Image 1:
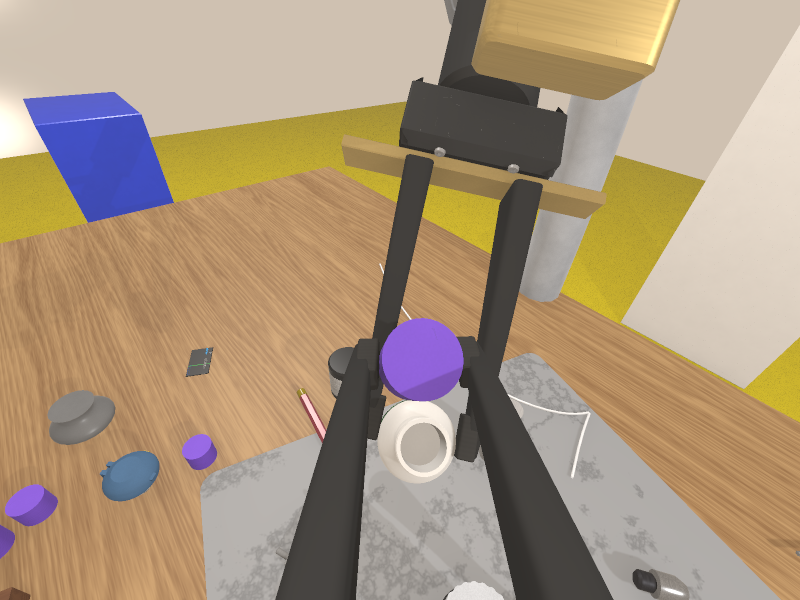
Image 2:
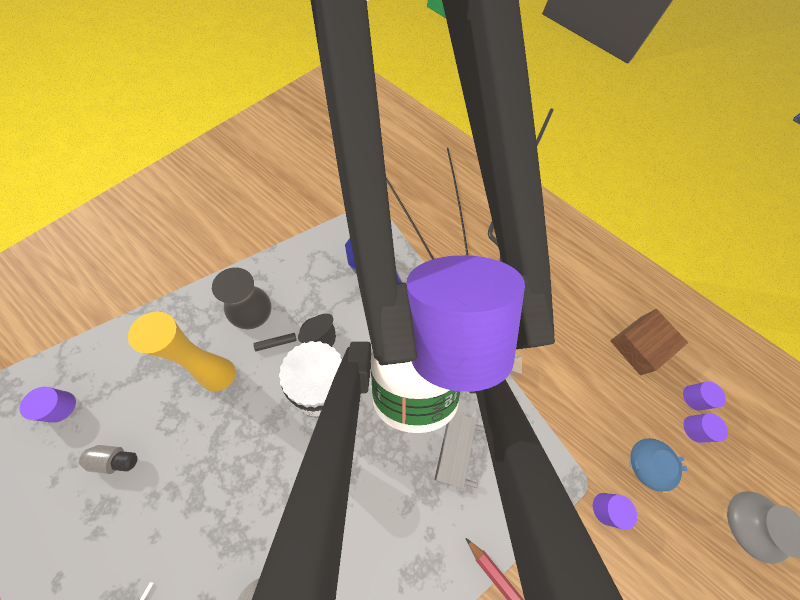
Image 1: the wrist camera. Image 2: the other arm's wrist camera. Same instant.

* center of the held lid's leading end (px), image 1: [412, 364]
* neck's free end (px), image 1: [423, 447]
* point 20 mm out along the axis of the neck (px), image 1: [431, 455]
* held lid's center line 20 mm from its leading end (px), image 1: [422, 359]
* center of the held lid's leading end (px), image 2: [461, 354]
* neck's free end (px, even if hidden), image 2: [418, 301]
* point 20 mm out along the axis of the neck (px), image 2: [420, 242]
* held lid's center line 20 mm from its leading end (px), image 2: [463, 286]
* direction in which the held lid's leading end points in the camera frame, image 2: [0.06, 0.85, 0.53]
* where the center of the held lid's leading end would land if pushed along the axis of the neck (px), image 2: [460, 357]
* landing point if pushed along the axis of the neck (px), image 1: [412, 364]
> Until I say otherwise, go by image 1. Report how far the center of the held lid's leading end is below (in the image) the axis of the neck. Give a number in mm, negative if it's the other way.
-28.6
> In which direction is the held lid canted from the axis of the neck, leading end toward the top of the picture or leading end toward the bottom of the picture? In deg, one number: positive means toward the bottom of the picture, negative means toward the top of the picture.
-1
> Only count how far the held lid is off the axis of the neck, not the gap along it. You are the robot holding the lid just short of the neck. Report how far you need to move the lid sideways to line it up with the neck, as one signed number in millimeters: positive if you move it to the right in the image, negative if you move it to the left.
+3.6 mm
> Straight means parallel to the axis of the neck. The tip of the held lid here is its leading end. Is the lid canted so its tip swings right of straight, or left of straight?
Left
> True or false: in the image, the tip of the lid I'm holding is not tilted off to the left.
False
